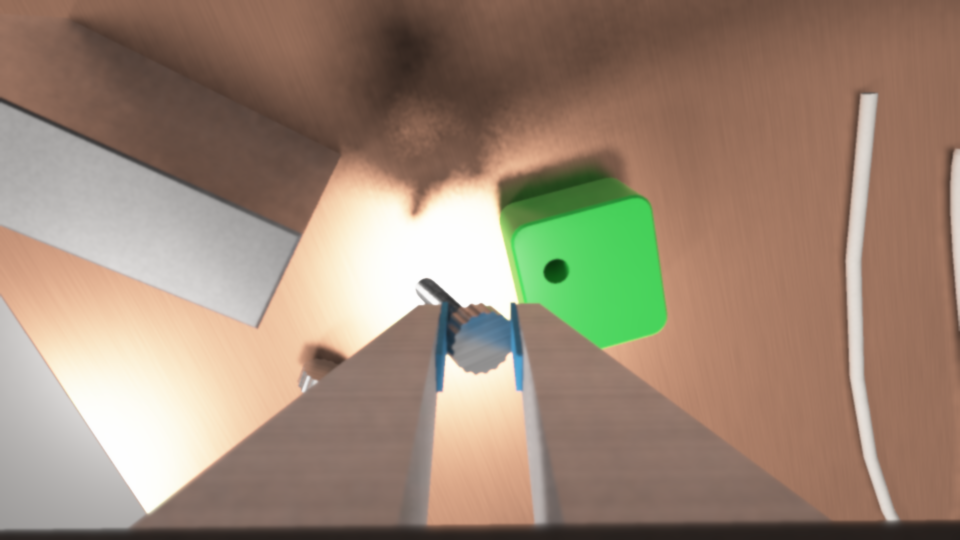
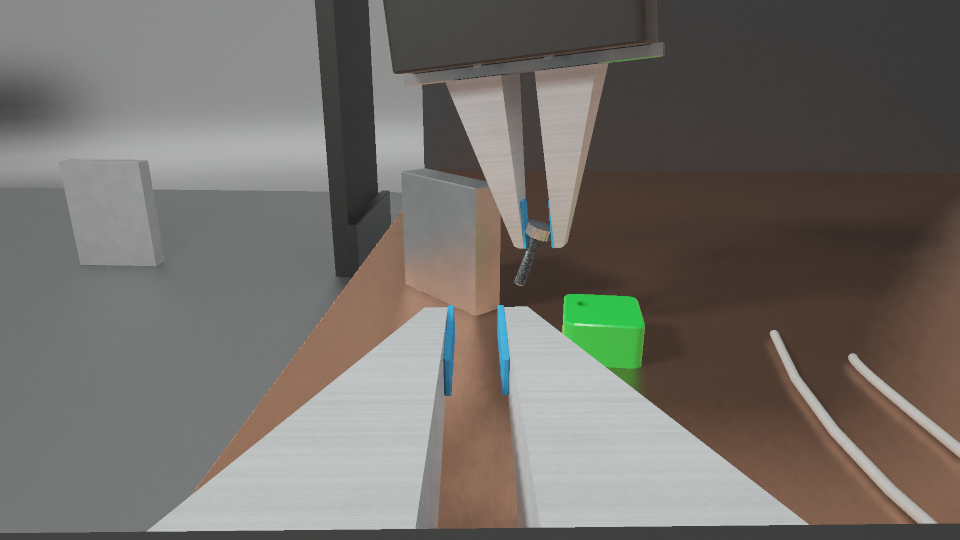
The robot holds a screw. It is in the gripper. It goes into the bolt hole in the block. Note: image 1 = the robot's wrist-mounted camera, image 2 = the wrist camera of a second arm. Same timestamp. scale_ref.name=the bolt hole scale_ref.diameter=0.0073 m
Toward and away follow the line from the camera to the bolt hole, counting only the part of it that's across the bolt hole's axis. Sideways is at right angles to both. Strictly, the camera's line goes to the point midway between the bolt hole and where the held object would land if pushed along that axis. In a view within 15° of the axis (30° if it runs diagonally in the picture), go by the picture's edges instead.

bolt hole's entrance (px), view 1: (556, 271)
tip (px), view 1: (425, 287)
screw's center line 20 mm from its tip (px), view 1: (455, 316)
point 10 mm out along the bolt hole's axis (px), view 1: (565, 284)
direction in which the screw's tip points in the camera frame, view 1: [-0.42, -0.31, 0.85]
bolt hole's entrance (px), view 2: (583, 303)
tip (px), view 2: (519, 283)
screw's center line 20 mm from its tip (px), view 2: (531, 251)
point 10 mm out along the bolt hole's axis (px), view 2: (585, 285)
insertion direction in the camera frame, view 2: [0.00, 0.95, 0.32]
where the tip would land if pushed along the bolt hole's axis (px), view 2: (519, 295)
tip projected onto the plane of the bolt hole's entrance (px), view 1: (424, 277)
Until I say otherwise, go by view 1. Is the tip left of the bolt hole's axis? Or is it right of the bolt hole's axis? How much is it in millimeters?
33.7 mm left
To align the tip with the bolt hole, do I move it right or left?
right
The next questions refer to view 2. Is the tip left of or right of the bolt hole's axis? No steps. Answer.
left
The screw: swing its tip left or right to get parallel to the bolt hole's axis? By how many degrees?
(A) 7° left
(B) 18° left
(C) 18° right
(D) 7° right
C
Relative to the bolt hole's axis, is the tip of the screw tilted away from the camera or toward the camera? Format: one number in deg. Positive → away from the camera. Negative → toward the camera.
4
